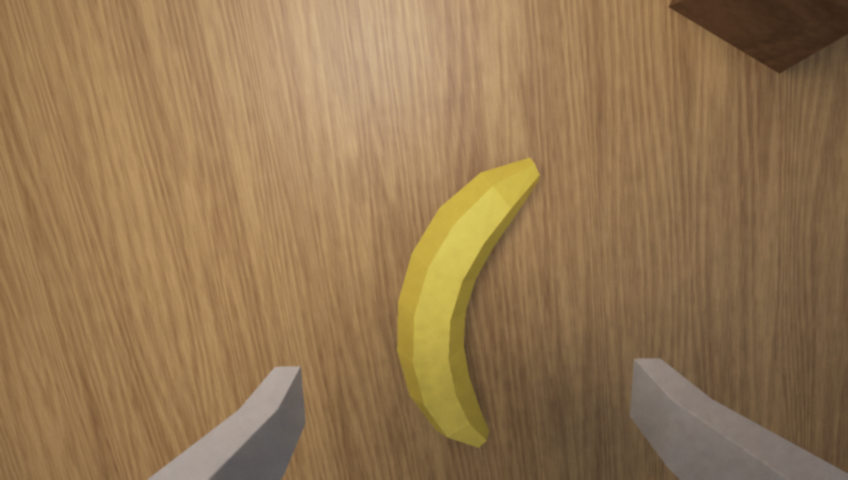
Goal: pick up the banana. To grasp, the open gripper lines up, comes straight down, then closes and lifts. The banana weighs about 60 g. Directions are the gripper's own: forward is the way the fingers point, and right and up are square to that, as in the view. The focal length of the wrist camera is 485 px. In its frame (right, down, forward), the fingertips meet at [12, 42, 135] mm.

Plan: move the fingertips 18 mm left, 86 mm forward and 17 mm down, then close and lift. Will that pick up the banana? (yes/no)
yes

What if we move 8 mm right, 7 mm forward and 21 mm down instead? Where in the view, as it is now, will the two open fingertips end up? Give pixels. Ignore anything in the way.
[340, 448] and [644, 441]

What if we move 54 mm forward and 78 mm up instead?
[324, 114] and [581, 108]

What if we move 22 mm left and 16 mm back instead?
[198, 430] and [568, 422]

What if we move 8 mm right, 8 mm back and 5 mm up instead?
[325, 394] and [676, 386]

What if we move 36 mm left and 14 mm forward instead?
[199, 373] and [495, 366]

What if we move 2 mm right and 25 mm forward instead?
[326, 355] and [605, 349]

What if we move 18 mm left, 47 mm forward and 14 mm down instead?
[288, 364] and [529, 359]
